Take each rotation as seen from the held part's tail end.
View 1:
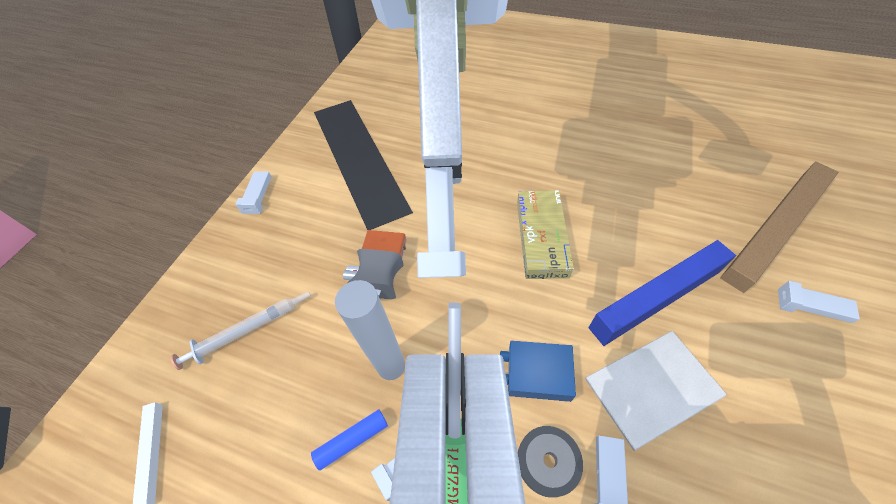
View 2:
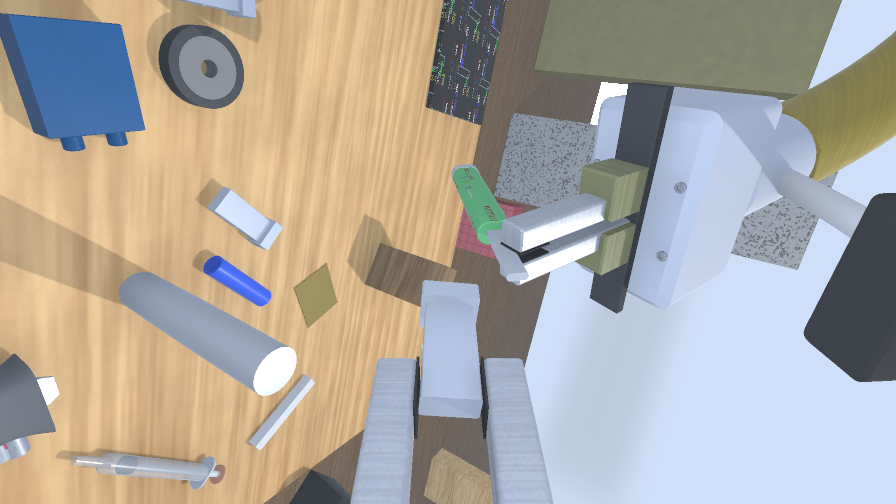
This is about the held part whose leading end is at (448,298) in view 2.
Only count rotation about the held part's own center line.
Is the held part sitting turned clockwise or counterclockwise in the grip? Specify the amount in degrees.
clockwise, 5°
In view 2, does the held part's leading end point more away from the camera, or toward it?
away
